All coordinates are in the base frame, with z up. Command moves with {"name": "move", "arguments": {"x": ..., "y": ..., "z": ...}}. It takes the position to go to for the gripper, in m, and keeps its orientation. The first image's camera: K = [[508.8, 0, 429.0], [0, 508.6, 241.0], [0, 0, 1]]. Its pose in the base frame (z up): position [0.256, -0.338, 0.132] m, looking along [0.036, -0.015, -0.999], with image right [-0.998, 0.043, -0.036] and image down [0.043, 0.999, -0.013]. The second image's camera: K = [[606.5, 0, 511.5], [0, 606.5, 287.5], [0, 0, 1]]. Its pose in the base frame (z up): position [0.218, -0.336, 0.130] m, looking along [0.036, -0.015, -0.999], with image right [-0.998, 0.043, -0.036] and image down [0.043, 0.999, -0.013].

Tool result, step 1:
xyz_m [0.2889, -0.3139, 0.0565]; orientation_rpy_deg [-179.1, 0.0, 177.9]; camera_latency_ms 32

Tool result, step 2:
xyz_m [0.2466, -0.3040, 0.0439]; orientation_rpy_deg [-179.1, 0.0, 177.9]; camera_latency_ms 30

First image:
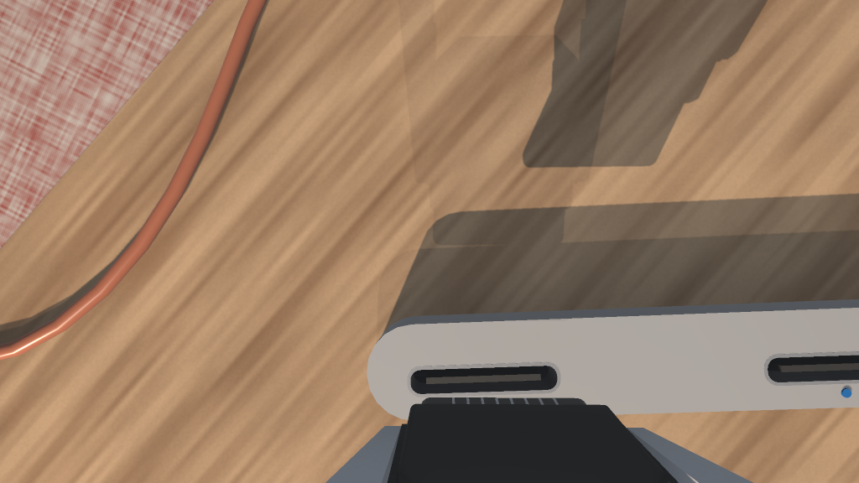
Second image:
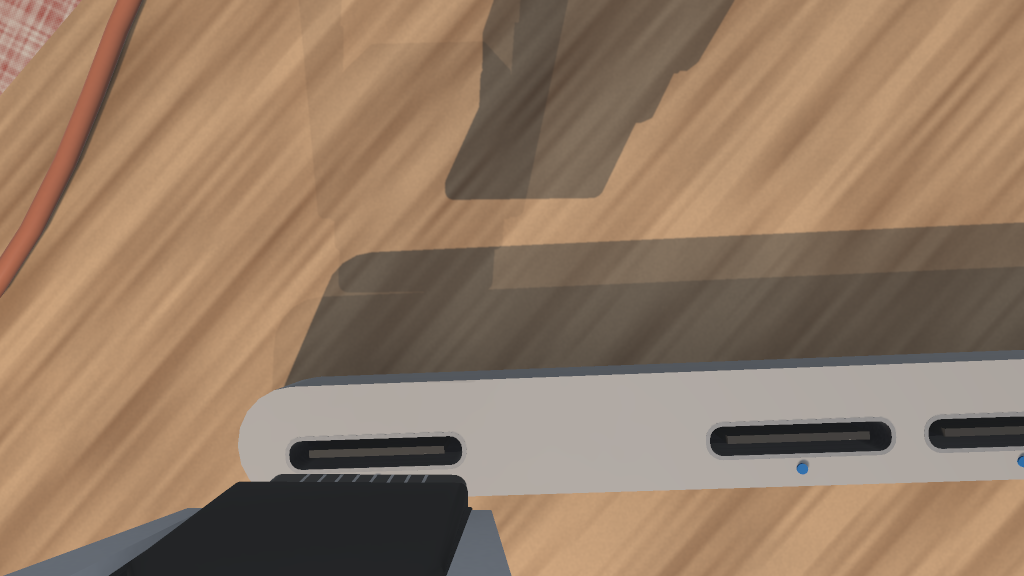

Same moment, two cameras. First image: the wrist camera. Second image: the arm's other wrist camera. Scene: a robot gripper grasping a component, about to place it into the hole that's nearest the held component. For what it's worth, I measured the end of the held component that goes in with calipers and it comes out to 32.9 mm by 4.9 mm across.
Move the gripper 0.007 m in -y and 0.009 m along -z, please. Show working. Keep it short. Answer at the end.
Now at [0.2466, -0.3040, 0.0439]
Move by [0.0000, -0.0070, -0.0090]
x: 0.2466 + 0.0000 = 0.2466
y: -0.3040 - 0.0070 = -0.3110
z: 0.0439 - 0.0090 = 0.0349
Answer: {"name": "move", "arguments": {"x": 0.2466, "y": -0.3110, "z": 0.0349}}
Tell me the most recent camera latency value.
30 ms
